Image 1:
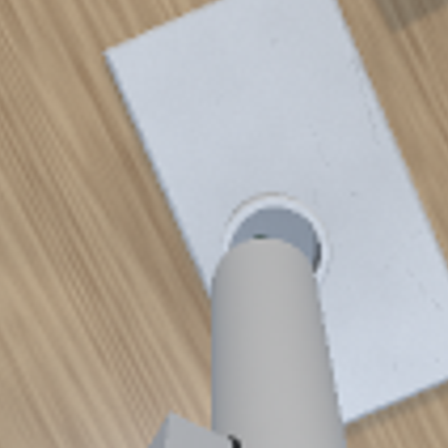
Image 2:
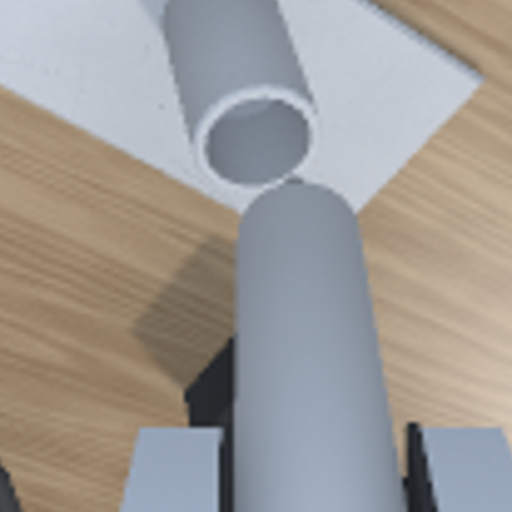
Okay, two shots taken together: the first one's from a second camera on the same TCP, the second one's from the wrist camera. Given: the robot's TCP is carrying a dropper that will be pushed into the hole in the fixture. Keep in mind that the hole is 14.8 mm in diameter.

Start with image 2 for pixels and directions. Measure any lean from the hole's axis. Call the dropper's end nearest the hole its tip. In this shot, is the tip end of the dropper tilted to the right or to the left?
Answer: It's tilted to the right.
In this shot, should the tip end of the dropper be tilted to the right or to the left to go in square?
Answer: It should be tilted to the left.
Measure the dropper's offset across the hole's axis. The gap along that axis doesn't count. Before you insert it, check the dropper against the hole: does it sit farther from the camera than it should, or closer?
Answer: Farther
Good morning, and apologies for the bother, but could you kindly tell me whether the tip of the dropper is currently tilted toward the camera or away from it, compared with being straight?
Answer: Away
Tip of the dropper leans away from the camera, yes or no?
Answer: Yes
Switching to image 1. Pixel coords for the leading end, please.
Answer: [260, 241]
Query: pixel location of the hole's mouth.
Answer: [275, 252]
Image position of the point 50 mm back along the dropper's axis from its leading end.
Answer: [273, 394]
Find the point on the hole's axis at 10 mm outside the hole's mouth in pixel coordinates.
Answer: [276, 256]
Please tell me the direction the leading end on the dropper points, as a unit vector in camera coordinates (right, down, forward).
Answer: [0.00, -0.39, 0.92]
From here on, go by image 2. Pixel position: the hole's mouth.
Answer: [258, 142]
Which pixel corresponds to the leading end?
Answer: [294, 183]
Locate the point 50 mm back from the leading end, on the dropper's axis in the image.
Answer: [308, 367]
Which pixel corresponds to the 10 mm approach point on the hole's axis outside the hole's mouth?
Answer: [271, 187]
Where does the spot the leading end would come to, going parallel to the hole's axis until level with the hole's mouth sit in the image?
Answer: [282, 145]
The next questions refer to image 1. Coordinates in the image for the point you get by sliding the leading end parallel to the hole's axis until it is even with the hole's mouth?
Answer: [259, 238]
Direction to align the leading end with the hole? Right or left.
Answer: right
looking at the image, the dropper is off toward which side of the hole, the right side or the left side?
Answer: the left side
